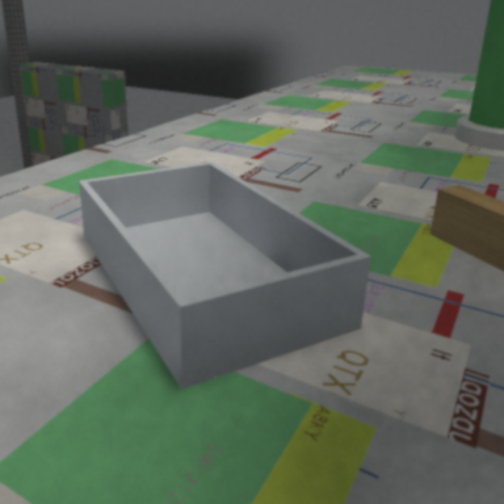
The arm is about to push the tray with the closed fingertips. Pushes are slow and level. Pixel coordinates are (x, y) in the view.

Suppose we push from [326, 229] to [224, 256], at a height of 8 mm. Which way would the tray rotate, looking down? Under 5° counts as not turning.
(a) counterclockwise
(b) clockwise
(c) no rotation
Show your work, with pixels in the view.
In the view, it goes mostly left.
The center of mass is at [201, 254]. Projected to the push's height, it's at [201, 263].
The push's line passes through the center of mass.
Pushing left, through the center of mass, slides it with almost no turn.
Answer: c
